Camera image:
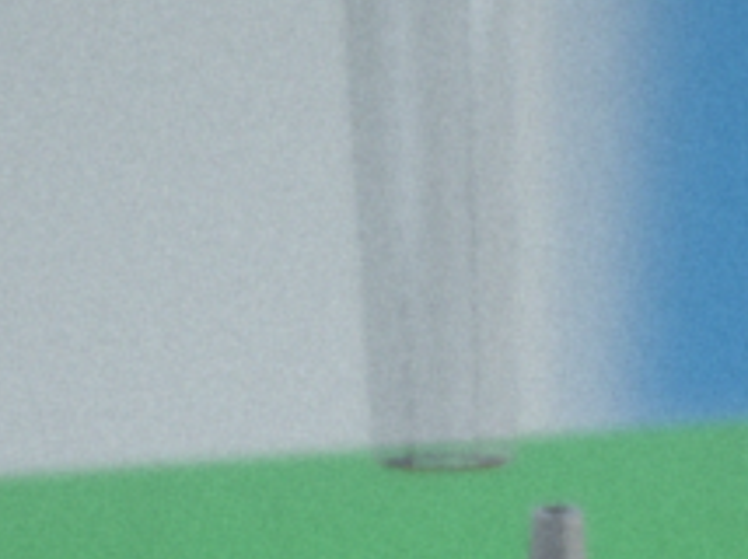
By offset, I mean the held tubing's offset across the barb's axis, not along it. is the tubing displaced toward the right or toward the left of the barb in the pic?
toward the left
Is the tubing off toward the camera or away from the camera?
away from the camera
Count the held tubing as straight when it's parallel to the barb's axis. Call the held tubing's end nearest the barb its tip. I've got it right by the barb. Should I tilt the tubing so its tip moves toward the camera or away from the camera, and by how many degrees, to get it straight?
Tip away from the camera, 6°
